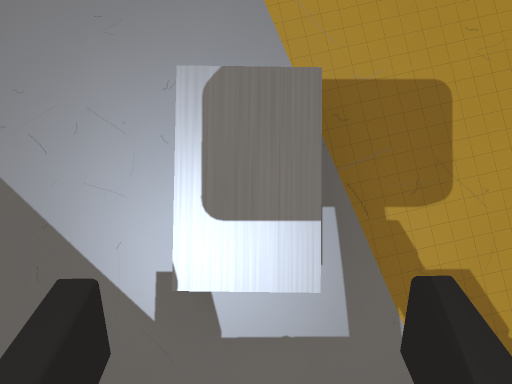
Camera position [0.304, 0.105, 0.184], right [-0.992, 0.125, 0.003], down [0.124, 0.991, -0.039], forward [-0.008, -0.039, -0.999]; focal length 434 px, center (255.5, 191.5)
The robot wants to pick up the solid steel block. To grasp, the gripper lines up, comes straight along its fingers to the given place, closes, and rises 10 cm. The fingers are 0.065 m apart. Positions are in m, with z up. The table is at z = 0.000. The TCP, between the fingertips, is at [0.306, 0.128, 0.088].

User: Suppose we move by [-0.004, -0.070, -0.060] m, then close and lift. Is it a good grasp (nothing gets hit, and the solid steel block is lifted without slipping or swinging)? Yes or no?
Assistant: No

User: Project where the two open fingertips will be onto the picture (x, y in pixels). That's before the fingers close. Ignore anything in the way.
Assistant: [153, 79] and [332, 78]
